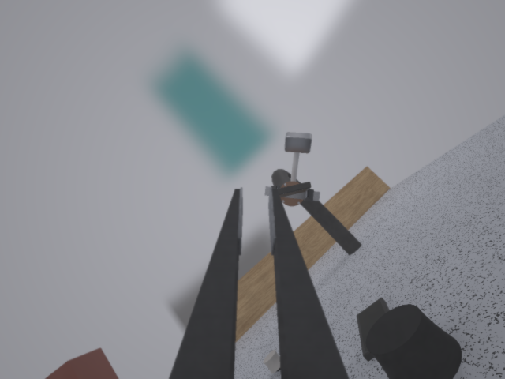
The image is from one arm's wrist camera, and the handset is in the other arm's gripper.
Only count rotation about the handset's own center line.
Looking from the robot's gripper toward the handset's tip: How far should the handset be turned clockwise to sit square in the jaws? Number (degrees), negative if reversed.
-19.0

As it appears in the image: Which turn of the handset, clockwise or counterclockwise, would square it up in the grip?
Clockwise
